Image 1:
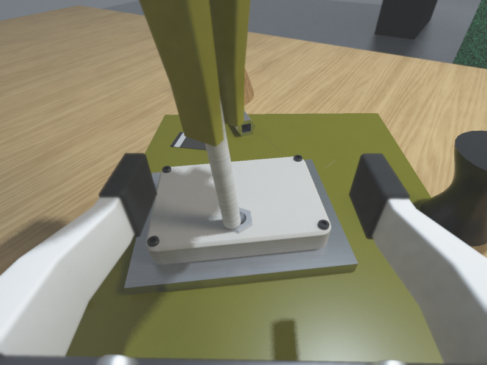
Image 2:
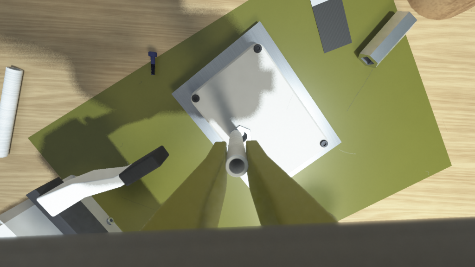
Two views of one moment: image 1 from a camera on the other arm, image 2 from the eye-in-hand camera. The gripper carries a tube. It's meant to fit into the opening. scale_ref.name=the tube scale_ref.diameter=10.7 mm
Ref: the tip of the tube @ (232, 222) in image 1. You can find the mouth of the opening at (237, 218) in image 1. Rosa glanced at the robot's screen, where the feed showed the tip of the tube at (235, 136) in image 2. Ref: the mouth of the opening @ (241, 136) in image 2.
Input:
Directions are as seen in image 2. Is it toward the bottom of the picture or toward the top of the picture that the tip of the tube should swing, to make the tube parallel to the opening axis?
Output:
Up
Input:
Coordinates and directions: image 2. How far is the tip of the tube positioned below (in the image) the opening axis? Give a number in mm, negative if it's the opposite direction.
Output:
-0.8
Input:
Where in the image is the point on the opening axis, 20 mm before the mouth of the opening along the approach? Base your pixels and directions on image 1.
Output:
(235, 195)
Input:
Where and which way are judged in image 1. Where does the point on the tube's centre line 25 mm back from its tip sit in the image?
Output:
(226, 192)
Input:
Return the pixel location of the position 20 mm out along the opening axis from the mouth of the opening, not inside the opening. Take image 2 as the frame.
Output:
(242, 142)
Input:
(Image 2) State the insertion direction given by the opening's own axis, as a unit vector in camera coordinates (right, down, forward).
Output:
[-0.02, -0.22, 0.98]
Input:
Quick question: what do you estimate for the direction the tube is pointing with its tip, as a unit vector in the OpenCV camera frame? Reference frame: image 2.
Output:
[-0.01, -0.14, 0.99]
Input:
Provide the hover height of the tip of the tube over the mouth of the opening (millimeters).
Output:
0.6 mm
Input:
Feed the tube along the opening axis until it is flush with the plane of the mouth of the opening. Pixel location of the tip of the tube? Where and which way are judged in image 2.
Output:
(235, 135)
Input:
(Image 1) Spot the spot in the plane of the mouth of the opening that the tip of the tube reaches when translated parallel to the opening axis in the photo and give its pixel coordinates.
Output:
(232, 222)
